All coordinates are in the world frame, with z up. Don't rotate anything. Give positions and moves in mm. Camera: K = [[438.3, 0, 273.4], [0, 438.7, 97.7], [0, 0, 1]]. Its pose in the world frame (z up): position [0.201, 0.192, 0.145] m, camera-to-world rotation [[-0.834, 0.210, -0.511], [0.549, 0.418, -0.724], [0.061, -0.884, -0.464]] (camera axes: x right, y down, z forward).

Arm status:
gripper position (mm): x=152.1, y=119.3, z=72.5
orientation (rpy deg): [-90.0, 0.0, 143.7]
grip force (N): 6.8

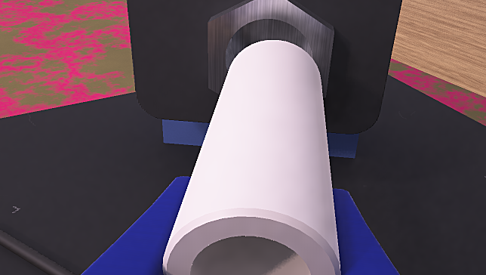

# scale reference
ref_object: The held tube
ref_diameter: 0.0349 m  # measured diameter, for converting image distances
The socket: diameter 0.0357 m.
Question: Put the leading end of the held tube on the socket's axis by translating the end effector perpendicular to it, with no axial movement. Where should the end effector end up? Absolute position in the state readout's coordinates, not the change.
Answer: x=154.6, y=117.5, z=73.6
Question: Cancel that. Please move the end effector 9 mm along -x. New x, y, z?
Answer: x=143.1, y=119.3, z=72.5
